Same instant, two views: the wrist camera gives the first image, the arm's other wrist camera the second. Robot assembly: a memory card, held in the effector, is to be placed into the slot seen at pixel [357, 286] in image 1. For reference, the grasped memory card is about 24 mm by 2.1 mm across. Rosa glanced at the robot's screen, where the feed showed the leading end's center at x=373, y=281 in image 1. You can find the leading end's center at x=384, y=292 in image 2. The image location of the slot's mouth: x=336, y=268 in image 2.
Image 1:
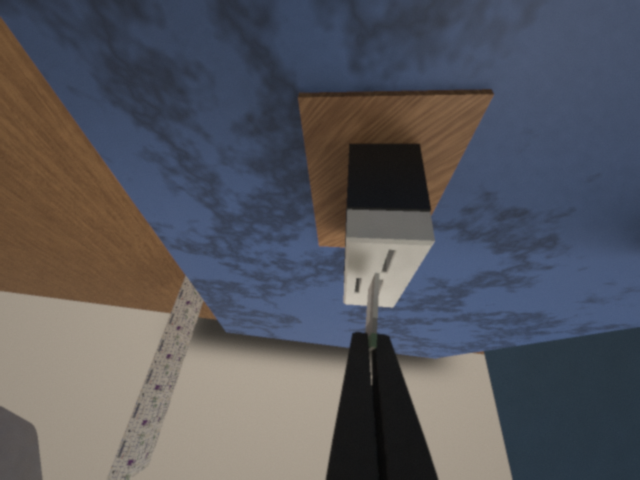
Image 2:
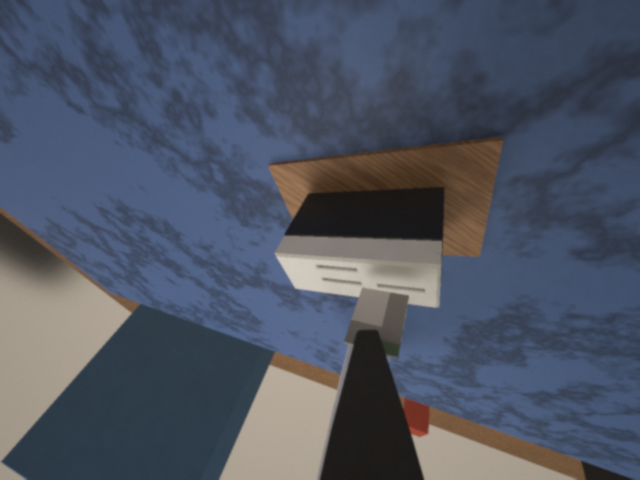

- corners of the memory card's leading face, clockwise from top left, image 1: x=375, y=272, x=379, y=273, x=372, y=289, x=368, y=288
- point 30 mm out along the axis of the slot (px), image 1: x=356, y=337
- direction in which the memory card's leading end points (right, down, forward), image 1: [0.15, -0.87, 0.47]
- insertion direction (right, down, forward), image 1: [0.09, -0.86, 0.51]
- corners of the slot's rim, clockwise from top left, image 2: x=316, y=265, x=356, y=268, x=357, y=272, x=317, y=268
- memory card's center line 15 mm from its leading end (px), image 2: x=378, y=316
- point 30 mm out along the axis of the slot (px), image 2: x=319, y=315
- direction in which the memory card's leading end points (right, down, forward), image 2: [0.37, -0.66, 0.65]
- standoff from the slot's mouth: 7.7 mm
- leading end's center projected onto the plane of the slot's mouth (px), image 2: x=387, y=280
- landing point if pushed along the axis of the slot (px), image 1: x=373, y=267
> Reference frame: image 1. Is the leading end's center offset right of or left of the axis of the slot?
right
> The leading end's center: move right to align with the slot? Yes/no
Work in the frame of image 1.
no
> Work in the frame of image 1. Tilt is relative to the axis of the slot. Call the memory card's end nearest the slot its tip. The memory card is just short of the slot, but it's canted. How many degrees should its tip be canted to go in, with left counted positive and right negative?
+4°
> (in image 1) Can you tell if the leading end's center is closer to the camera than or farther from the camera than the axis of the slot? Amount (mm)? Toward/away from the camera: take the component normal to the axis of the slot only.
27.4 mm closer
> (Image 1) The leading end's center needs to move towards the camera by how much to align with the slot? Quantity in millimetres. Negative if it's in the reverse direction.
-27.4
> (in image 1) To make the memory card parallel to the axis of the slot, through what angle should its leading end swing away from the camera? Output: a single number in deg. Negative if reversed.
2
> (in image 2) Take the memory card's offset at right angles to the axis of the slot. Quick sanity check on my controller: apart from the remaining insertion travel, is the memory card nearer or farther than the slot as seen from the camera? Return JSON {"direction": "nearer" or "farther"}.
{"direction": "nearer"}
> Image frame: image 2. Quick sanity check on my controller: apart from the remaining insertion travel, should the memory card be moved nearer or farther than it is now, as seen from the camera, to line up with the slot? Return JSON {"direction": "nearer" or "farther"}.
{"direction": "farther"}
